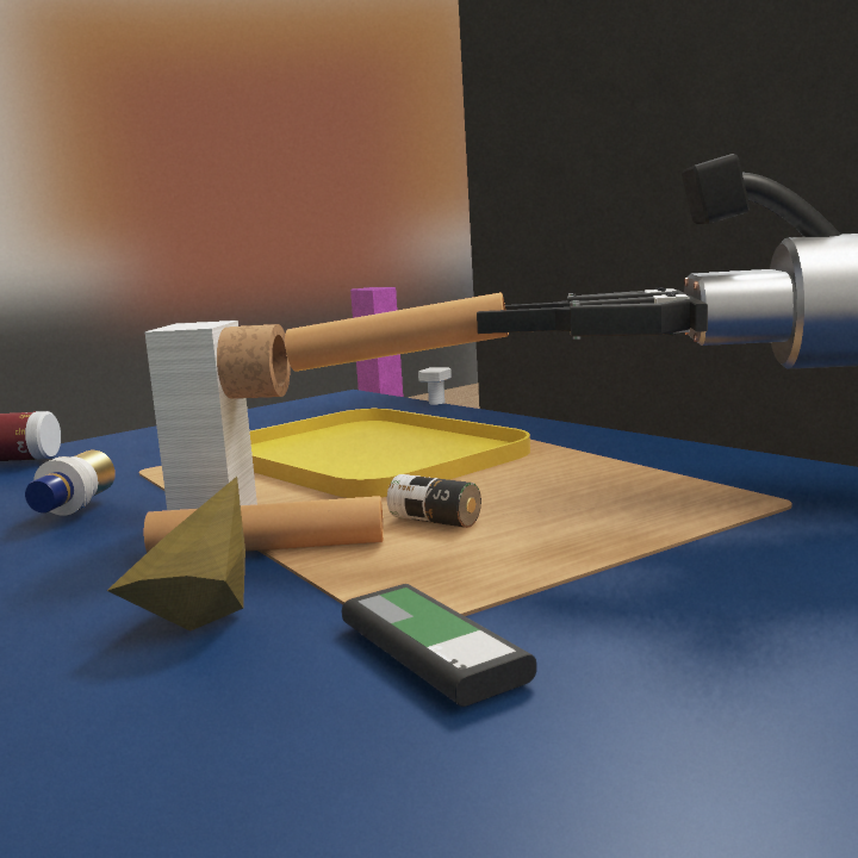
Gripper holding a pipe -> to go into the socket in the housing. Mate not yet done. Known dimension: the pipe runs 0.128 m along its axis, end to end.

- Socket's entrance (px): (279, 360)
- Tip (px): (292, 350)
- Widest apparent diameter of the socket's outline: 52 px
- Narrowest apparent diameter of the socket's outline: 15 px
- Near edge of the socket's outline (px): (272, 361)
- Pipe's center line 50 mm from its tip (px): (373, 336)
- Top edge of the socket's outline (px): (278, 334)
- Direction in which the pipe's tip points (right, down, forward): [-0.98, 0.15, 0.16]
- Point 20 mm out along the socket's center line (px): (312, 359)
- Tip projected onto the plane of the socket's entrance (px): (277, 351)
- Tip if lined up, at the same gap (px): (294, 359)

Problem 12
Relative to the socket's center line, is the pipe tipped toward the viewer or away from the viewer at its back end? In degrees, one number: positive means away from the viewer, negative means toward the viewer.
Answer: -1

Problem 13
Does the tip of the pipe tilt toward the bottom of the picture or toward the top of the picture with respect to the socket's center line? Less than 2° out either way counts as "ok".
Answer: Down

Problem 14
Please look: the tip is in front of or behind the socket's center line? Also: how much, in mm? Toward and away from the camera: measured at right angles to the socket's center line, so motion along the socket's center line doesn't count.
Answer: Unclear from this view: probably between 6.0 mm in front and 5.0 mm behind. A closer look or another angle would help.
